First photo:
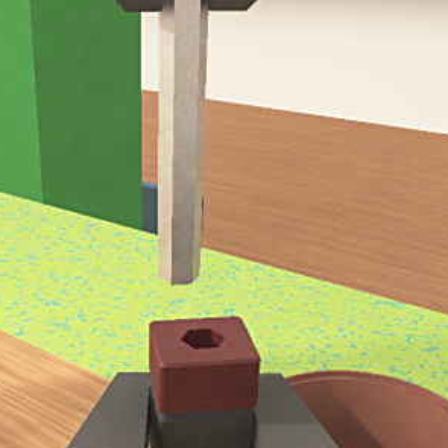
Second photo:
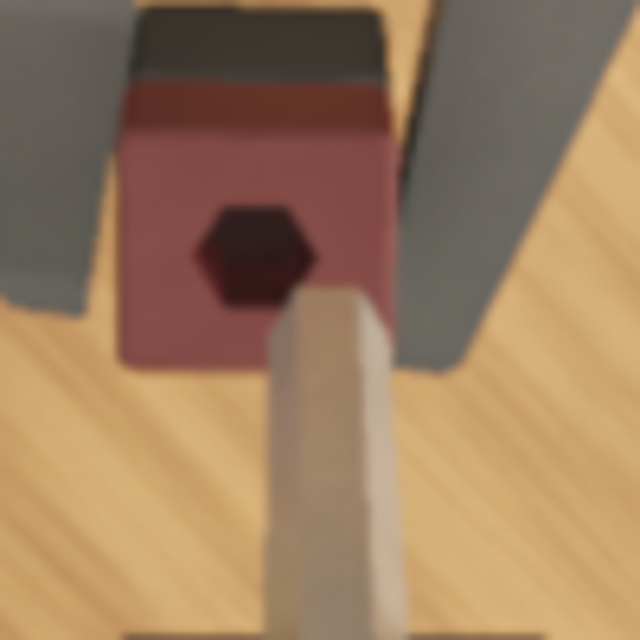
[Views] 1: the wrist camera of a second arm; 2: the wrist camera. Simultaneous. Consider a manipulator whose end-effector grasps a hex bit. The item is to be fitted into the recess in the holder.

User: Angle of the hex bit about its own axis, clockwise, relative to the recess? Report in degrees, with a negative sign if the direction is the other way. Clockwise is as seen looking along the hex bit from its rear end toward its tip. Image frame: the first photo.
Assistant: 0

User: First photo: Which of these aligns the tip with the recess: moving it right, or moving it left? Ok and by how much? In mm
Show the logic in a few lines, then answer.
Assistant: Tip at (178, 277), recess at (202, 338)
Gap along the axis ≈ 9.8 mm
Pushed straight in, it lands at (177, 339)
Its miss has a component of 25.0 px left
Scale that way ≈ 6.87 px/mm
Offset = 25.0 / 6.87 = 3.6 mm
Answer: 3.6 mm right
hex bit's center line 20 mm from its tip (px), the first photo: (181, 132)
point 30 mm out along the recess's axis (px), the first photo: (210, 131)
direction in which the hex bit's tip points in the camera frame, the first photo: [-0.02, 0.87, 0.50]
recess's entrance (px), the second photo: (255, 257)
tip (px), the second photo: (328, 334)
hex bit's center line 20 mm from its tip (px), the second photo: (332, 512)
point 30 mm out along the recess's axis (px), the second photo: (247, 510)
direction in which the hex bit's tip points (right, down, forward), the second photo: [-0.02, -0.42, 0.91]
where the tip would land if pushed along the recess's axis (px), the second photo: (326, 260)
